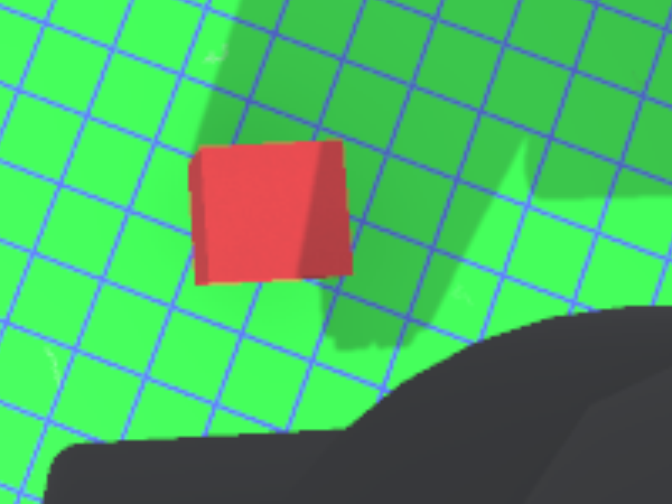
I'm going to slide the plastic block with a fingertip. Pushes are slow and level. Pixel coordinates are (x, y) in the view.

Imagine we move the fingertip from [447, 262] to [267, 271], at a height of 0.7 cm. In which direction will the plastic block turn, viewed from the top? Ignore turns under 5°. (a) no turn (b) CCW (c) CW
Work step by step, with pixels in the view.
In the view, it goes mostly left.
The center of mass is at [265, 216]. Projected to the push's height, it's at [260, 218].
The push's line passes below the center of mass.
Pushing left, below the center of mass, turns it clockwise.
Answer: c
